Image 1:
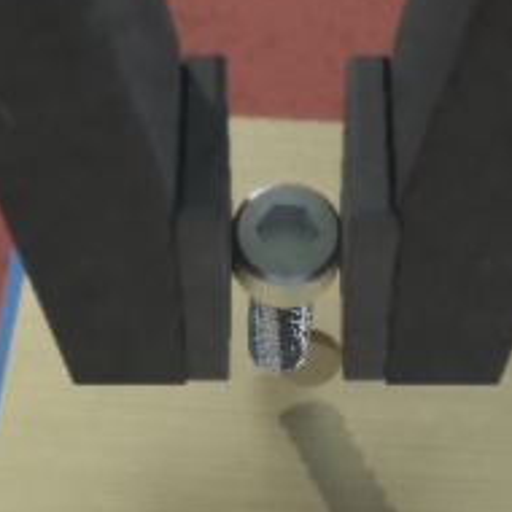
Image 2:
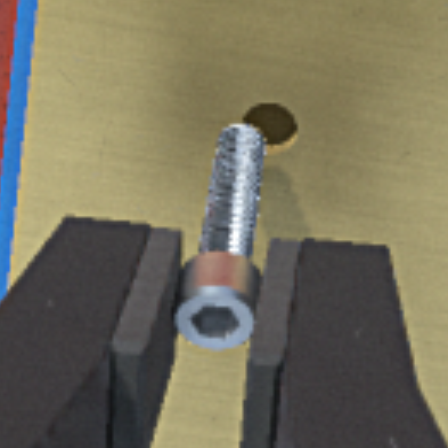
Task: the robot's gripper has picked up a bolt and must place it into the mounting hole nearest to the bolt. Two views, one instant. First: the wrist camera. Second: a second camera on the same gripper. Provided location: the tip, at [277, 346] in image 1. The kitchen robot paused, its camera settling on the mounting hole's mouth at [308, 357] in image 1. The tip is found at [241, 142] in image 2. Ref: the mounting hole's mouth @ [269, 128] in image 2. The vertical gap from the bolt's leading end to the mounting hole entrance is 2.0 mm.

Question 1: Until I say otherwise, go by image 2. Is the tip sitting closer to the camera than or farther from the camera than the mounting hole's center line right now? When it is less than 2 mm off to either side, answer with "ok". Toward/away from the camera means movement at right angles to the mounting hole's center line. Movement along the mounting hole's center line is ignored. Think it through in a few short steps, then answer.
Image 2: tip at [241, 142], mounting hole at [269, 128]
Image 1: tip at [277, 346], mounting hole at [308, 357]
Let g be the gap along the axis, d the offset away from image 2's camera, and s the offset to the right in image 2
s ≈ -1.9 mm
In image 2 it looks 1.5 mm out along the axis: 0.43 g + 0.9 d + 0.02 s = 1.5
In image 1 it looks 0.6 mm out along the axis: 0.54 g - 0.83 d - 0.1 s = 0.6
Solving: g = 2.0 mm, d = 0.8 mm
Final answer: ok

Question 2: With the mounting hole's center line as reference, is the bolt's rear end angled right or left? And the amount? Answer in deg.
right, 4 deg

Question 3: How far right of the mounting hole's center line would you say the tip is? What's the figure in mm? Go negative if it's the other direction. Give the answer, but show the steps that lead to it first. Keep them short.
Tip at [241, 142], mounting hole at [269, 128]
Gap along the axis ≈ 2.0 mm
Pushed straight in, it lands at [244, 131]
Its miss has a component of 23.4 px left
Scale that way ≈ 12.11 px/mm
Offset = 23.4 / 12.11 = 1.9 mm
Final answer: -1.9

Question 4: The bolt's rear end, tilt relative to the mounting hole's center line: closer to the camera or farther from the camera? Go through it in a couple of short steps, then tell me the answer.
If it were straight, the bolt would be seen about 26° from end-on
It's seen about 40° from end-on
Its rear end leans 40 - 26 = 14° farther from the camera, so its tip points closer to the camera
Final answer: farther
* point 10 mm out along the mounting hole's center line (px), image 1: [309, 268]
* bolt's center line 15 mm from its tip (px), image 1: [284, 260]
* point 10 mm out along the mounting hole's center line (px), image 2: [256, 184]
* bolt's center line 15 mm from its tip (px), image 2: [221, 276]
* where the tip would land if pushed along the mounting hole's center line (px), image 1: [277, 363]

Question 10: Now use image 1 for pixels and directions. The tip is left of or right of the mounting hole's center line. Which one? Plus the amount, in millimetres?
left, 2.0 mm
